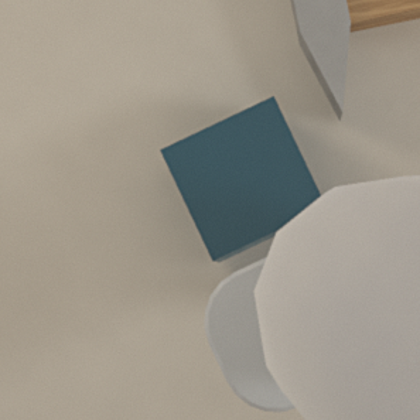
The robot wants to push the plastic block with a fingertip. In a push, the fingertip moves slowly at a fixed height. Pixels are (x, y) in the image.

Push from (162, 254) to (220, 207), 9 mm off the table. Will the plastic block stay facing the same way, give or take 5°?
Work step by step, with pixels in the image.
In the image, it goes mostly right.
The center of mass is at (245, 183).
The push's line passes through the center of mass.
Pushing right, through the center of mass, slides it with almost no turn.
Answer: Yes
